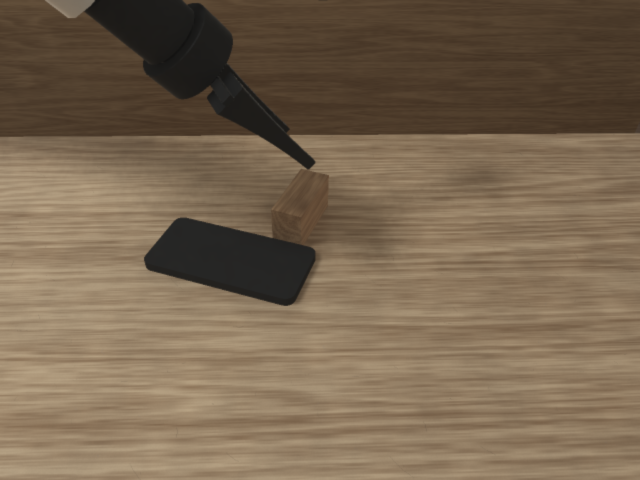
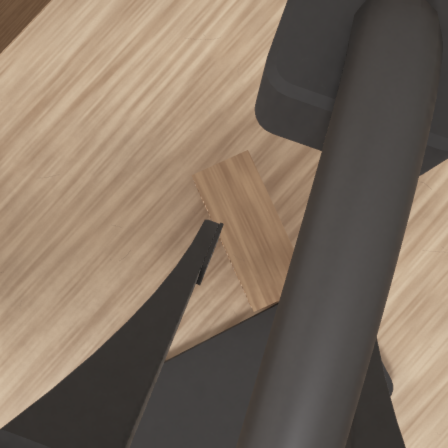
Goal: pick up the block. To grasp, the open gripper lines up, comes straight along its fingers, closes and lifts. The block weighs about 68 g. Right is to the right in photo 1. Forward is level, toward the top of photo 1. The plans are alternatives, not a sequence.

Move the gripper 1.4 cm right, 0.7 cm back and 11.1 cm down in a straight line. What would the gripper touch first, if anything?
The block

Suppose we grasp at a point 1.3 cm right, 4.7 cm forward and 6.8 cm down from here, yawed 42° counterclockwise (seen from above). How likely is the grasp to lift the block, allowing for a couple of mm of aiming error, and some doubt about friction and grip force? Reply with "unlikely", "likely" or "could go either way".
likely

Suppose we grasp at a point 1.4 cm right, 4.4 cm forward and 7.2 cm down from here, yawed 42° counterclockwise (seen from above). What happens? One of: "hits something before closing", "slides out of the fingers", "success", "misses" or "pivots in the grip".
success

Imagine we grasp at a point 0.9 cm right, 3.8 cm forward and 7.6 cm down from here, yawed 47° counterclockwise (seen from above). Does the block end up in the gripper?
Yes.

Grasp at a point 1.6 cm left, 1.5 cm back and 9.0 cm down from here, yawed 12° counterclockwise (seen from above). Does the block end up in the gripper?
No

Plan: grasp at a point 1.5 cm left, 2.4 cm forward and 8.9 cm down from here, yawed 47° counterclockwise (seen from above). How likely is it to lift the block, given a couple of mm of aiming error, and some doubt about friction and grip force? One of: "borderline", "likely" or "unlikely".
unlikely
